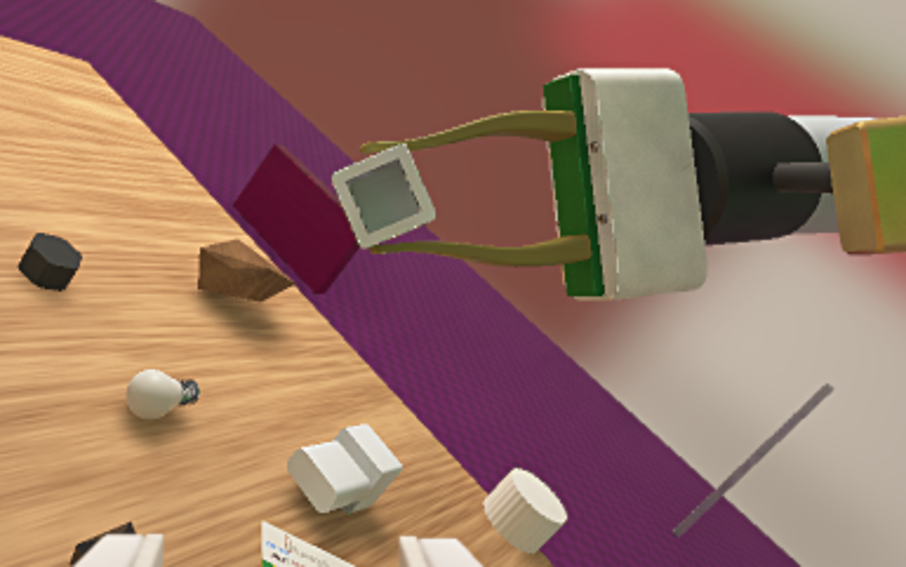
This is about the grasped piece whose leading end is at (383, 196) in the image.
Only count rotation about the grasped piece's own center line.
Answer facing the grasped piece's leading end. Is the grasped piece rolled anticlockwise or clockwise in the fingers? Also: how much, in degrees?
18° anticlockwise
